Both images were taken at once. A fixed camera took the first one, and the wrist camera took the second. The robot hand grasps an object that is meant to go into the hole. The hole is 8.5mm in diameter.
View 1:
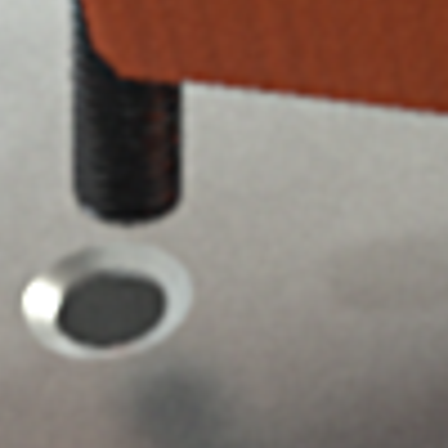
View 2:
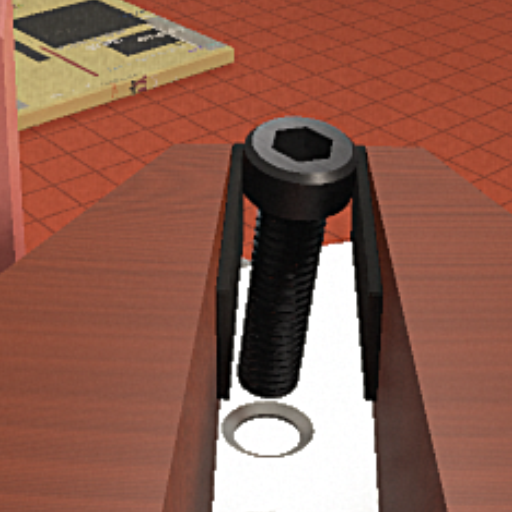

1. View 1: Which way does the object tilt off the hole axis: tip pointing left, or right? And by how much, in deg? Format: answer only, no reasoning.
8° left

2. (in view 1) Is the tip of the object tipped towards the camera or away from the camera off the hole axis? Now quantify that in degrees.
3° towards

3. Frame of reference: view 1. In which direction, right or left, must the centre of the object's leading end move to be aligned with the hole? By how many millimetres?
3 mm left

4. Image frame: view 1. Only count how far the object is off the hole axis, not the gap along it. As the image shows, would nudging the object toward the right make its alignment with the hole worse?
Yes
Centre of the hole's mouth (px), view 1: [109, 299]
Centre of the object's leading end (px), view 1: [128, 195]
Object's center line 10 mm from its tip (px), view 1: [127, 83]
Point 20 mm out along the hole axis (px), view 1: [66, 96]
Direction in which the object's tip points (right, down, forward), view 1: [-0.12, 0.79, 0.60]
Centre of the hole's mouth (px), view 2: [267, 428]
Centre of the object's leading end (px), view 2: [267, 378]
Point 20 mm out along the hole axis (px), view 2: [273, 301]
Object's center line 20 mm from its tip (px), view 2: [286, 254]
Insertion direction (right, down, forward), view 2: [-0.04, 0.94, 0.35]
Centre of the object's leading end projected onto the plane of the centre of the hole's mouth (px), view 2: [264, 442]
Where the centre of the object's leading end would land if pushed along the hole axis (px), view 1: [148, 298]
